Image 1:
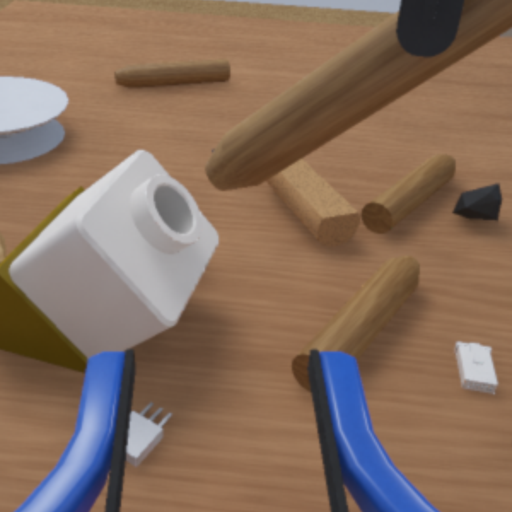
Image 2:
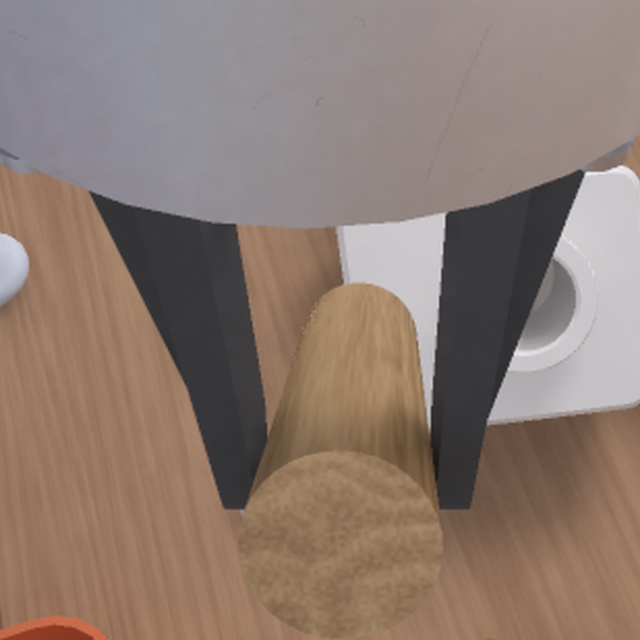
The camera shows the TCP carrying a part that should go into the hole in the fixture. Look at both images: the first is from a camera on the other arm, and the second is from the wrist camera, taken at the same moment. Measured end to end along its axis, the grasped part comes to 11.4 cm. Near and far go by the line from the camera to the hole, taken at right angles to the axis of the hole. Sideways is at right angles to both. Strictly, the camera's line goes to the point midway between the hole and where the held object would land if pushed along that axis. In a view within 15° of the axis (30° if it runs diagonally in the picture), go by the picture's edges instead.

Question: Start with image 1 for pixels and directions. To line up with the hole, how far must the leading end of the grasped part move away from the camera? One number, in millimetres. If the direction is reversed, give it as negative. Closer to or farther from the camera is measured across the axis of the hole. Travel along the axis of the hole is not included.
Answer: 40.5

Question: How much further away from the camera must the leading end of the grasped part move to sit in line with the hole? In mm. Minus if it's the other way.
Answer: 40.5
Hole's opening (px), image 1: (175, 208)
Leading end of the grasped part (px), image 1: (216, 176)
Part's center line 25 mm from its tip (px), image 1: (268, 141)
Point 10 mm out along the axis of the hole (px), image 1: (190, 198)
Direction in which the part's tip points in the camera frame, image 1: [-0.72, 0.44, 0.54]
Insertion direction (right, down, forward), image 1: [-0.72, 0.44, 0.54]
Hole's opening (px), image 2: (525, 302)
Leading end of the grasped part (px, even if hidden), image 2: (361, 324)
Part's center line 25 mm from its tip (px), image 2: (358, 353)
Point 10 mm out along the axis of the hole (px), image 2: (530, 310)
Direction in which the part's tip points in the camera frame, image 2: [0.02, -0.30, 0.95]
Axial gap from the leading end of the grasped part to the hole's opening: 51.2 mm
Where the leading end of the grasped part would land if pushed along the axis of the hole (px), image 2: (365, 281)
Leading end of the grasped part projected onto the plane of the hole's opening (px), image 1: (127, 235)
